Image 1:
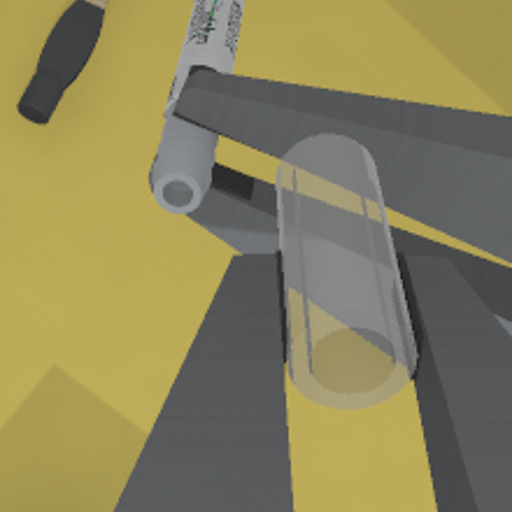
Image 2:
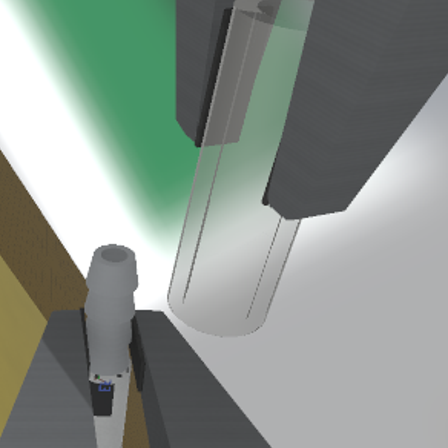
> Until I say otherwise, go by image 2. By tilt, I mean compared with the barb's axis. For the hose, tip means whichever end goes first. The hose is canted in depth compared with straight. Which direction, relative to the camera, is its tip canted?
Away from the camera
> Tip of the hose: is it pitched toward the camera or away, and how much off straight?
Away, 3°
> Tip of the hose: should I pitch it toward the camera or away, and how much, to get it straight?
Toward, 3°
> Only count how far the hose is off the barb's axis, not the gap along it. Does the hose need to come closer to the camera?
No.
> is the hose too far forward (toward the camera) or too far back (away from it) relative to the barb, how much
too far forward, 17.1 mm
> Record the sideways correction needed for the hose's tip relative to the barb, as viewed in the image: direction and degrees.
Right, 3°
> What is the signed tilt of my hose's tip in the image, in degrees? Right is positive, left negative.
-3°
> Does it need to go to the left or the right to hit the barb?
left
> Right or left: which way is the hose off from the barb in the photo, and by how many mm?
Right, 19.0 mm
